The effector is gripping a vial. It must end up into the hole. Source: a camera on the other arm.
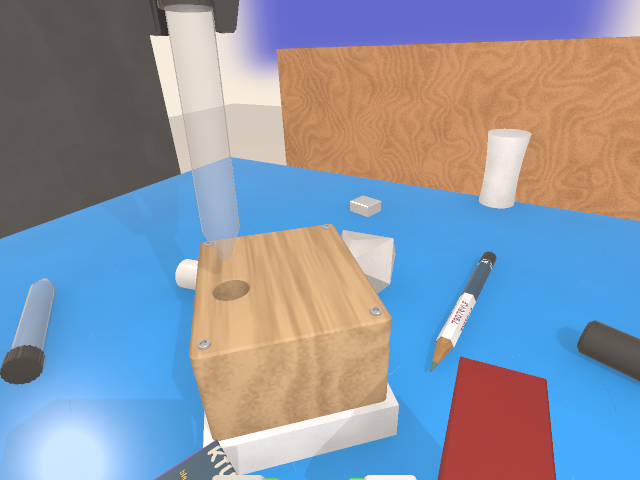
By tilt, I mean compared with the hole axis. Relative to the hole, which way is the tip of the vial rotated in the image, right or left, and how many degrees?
Left, 2 degrees

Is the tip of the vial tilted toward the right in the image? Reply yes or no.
no

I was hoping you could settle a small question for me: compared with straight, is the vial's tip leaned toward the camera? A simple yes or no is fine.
Yes

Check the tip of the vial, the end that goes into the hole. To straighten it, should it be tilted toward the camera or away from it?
Away from it
